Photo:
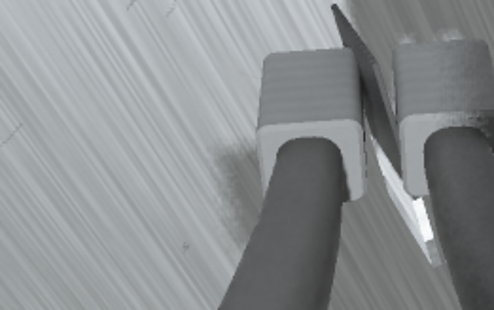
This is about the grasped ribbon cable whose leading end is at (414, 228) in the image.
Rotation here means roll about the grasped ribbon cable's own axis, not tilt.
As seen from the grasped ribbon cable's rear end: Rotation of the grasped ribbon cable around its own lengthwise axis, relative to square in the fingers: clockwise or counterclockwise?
Counterclockwise
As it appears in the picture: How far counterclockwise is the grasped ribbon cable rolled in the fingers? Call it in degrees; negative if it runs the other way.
16
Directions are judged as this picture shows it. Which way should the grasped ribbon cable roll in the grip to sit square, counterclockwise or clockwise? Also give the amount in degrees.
Clockwise, 16°
